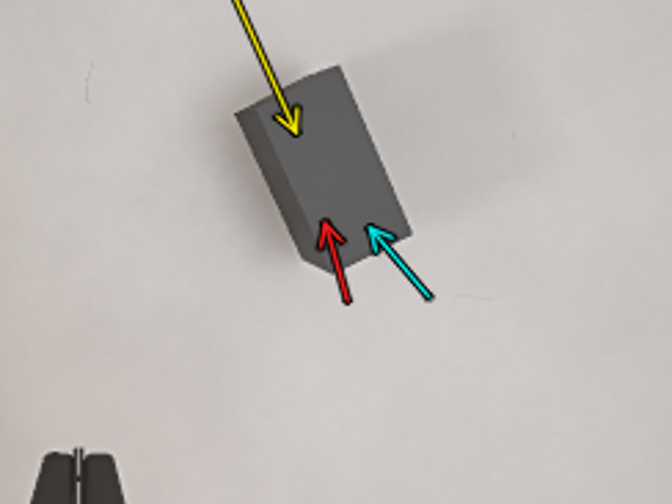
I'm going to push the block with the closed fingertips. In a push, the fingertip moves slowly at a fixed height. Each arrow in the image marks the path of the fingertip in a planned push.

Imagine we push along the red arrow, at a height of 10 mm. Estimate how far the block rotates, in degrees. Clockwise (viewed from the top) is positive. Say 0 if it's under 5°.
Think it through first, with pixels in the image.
The push goes from [347, 301] to [325, 223].
In the image, it goes mostly up.
The center of mass is at [319, 170]. Projected to the push's height, it's at [311, 170].
The push's line passes through the center of mass.
Pushing up, through the center of mass, slides it with almost no turn.
Answer: 0
